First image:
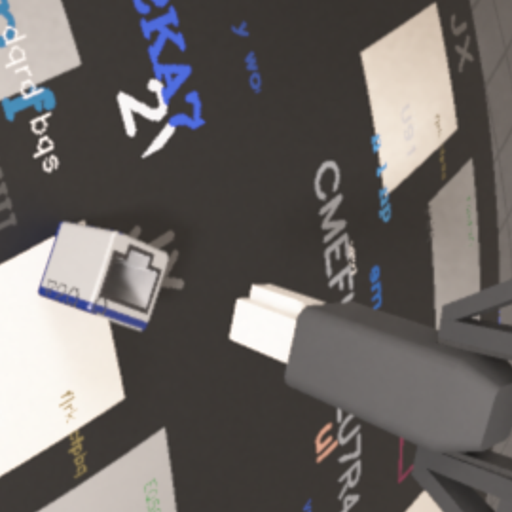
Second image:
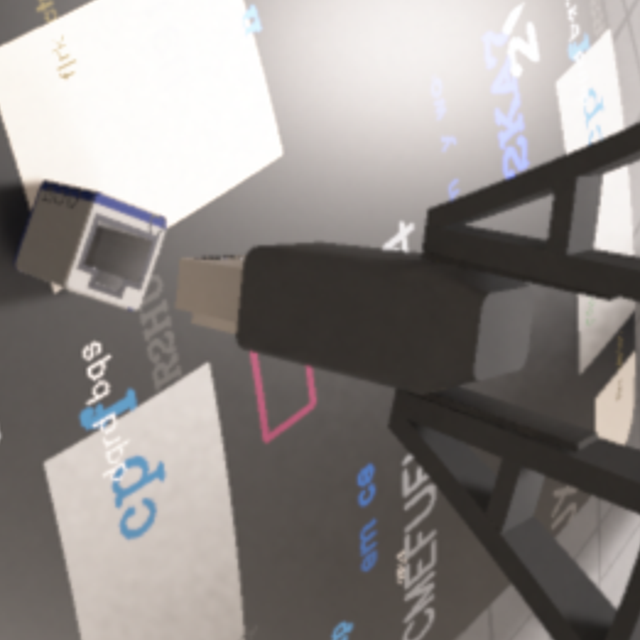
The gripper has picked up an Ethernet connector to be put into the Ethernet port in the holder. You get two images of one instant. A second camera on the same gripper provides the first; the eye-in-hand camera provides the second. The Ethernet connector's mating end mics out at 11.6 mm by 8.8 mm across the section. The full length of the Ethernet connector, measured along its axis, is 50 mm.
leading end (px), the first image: (254, 316)
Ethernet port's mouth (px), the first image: (131, 282)
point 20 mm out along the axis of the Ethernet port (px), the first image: (203, 302)
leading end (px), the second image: (207, 280)
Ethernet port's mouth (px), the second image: (118, 252)
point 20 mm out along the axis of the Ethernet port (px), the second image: (192, 275)
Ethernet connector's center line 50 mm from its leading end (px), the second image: (505, 332)
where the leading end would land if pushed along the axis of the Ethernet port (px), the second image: (97, 246)
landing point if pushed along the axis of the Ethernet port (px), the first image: (146, 287)
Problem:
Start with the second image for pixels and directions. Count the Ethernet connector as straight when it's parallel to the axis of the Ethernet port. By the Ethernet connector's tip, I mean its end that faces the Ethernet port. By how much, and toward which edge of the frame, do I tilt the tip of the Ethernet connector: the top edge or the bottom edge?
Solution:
4° toward the top edge
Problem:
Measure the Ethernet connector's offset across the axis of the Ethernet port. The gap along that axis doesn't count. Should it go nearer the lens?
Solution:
No
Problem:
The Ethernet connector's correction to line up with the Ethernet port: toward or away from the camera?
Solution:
Away
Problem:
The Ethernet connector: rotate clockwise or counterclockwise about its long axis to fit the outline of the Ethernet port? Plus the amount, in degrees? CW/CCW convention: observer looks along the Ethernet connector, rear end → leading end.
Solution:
clockwise, 16°
